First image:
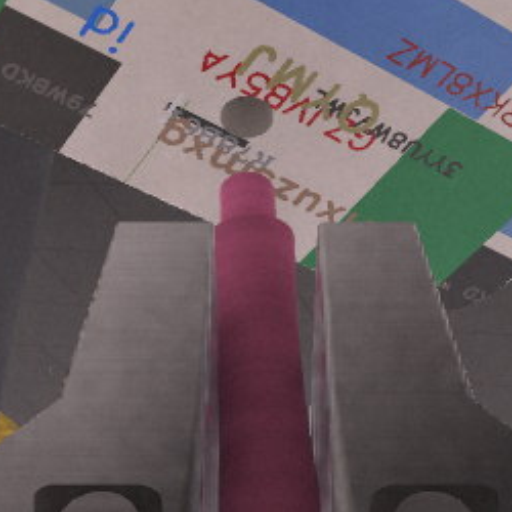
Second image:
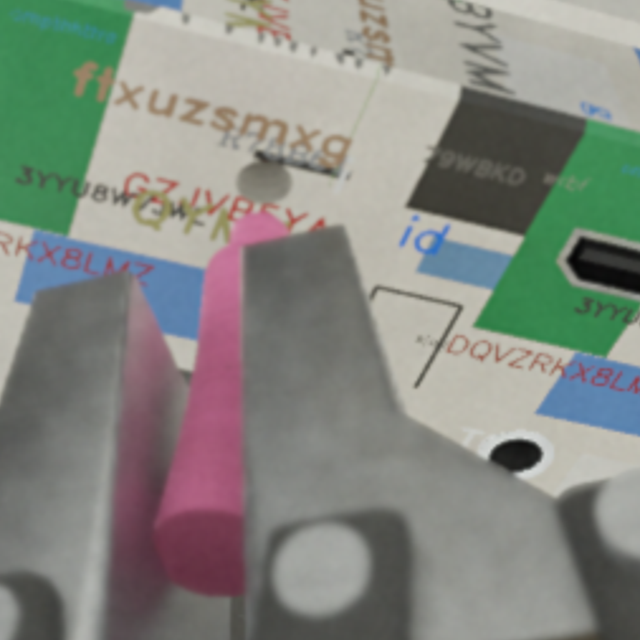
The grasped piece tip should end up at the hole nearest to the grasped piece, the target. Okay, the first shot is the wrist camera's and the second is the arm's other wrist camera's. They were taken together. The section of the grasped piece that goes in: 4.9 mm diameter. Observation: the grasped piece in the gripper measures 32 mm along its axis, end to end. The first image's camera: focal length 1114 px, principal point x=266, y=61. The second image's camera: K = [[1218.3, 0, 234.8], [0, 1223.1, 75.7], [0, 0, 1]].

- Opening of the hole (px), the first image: x=246, y=117
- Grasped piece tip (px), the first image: x=246, y=189
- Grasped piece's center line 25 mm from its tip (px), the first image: x=265, y=451
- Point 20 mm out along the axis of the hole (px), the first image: x=244, y=274
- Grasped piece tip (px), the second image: x=260, y=234
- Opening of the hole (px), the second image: x=264, y=182
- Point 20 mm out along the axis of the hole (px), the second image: x=266, y=353
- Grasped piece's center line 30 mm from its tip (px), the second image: x=217, y=527
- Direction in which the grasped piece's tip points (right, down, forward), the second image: [0.11, -0.48, 0.87]
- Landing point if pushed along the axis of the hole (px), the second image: x=259, y=170
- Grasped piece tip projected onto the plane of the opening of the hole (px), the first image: x=247, y=129

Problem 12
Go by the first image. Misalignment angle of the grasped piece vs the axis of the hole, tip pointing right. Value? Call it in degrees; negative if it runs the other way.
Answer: -4

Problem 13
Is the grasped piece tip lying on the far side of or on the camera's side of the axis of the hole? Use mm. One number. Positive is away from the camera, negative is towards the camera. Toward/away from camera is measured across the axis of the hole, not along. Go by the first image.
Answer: 1.5

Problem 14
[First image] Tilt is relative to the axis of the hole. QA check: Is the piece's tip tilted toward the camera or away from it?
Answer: The tip is tilted 7° toward the camera.

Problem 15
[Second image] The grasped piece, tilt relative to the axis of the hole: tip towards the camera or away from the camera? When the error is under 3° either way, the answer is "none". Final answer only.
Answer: Away

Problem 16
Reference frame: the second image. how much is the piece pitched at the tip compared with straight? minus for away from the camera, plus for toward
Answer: -6°

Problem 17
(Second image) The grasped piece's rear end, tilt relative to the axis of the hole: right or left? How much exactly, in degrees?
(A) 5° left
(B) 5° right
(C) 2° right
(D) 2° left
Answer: A

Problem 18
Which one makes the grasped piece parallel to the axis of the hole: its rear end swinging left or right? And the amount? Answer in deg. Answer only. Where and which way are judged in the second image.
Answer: Right, 5°
